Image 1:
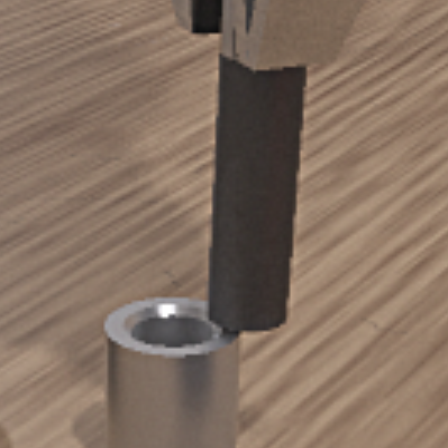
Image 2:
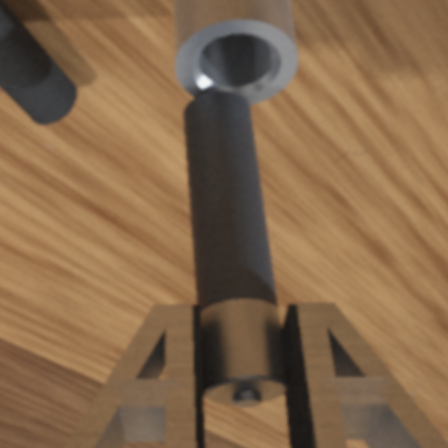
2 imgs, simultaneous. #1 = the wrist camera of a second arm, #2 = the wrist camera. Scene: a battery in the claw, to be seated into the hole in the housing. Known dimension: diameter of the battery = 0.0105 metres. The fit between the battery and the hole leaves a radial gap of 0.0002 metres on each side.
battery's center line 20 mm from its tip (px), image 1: (256, 167)
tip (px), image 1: (246, 318)
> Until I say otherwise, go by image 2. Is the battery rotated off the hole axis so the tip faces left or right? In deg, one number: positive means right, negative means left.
-2
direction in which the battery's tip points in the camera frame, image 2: [-0.05, -0.83, 0.56]
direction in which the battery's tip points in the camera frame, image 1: [-0.01, 0.87, 0.50]
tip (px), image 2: (216, 111)
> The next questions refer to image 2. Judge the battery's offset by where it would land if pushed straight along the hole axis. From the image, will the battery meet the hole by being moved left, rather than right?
No
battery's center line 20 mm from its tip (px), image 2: (228, 222)
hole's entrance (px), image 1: (173, 325)
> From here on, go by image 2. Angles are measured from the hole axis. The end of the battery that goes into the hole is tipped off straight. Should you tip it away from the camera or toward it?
away
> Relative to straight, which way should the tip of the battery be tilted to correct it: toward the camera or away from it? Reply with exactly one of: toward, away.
away
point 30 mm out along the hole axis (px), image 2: (250, 244)
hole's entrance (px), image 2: (236, 66)
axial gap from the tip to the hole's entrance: 0.4 mm
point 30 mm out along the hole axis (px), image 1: (177, 96)
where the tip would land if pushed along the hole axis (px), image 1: (246, 321)
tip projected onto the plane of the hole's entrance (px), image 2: (216, 109)
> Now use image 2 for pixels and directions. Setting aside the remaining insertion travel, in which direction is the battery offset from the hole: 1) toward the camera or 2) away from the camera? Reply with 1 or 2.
2
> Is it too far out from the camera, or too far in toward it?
Too far out from the camera, 9.0 mm.
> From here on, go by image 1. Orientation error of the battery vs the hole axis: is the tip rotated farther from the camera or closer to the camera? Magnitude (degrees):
3 degrees closer
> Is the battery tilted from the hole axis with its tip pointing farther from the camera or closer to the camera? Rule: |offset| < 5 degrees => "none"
none
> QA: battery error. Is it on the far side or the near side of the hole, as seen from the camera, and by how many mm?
Far side, 1.7 mm
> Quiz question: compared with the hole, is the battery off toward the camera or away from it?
Away from it
